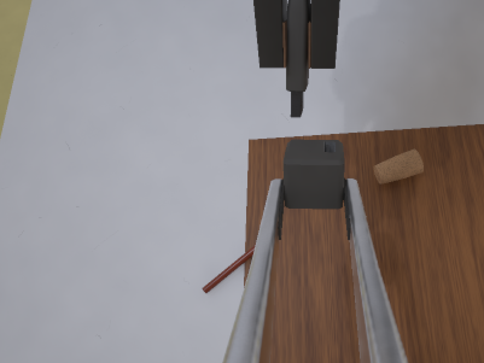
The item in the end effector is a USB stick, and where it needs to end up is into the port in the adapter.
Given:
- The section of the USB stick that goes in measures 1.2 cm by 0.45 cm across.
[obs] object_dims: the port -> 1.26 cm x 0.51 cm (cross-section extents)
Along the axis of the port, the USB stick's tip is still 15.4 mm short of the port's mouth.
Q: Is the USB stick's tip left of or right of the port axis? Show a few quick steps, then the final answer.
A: Leading end at (297, 113), port at (329, 146)
Gap along the axis ≈ 15.4 mm
Pushed straight in, it lands at (297, 145)
Its miss has a component of 31.8 px left
Scale that way ≈ 2.12 px/mm
Offset = 31.8 / 2.12 = 15.0 mm
Answer: left
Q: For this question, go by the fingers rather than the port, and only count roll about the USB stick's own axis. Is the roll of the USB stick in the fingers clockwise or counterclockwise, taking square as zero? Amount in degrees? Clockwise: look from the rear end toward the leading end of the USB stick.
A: 3° clockwise
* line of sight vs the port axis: 67°
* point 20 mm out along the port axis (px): (330, 105)
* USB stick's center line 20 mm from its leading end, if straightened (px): (296, 68)
